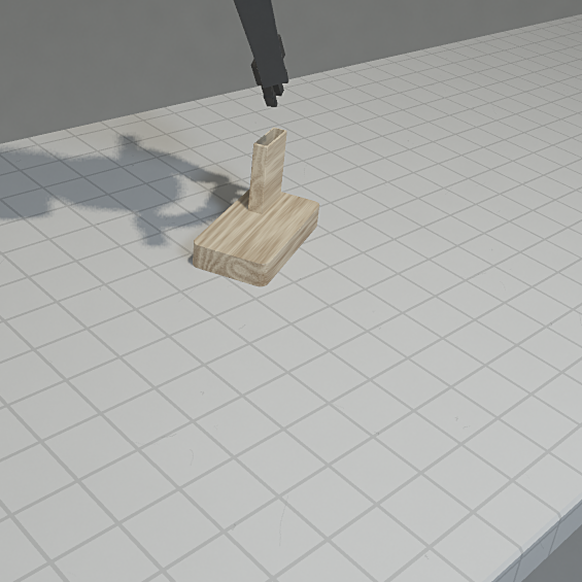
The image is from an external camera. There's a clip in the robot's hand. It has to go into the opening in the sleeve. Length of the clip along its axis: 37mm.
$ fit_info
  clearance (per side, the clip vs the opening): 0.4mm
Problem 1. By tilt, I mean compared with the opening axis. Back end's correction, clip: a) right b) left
a
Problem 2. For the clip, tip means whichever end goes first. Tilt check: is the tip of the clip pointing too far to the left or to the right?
right
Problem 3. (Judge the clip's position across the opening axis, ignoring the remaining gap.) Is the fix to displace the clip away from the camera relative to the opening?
No
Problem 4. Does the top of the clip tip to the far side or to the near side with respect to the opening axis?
near side
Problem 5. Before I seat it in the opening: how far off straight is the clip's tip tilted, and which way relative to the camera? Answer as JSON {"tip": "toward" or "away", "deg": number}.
{"tip": "away", "deg": 18}
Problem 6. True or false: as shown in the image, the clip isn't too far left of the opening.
True
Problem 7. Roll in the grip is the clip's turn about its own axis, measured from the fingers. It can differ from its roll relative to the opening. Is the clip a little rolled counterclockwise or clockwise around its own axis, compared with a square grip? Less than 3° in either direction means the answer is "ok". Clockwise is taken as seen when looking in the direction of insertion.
clockwise
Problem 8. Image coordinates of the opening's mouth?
[270, 136]
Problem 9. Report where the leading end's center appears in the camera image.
[278, 93]
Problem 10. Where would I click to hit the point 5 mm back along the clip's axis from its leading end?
[276, 87]
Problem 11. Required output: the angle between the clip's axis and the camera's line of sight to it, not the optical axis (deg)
52
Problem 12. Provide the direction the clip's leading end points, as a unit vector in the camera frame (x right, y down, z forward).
[0.16, 0.67, 0.72]
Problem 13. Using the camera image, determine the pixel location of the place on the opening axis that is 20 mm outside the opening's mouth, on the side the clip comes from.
[273, 109]
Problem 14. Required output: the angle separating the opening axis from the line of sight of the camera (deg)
66
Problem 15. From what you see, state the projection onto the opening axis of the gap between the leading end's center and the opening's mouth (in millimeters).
30.1
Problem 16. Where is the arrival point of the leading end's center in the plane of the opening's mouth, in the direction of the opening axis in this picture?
[274, 134]
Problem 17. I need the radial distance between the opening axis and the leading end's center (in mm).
4.5
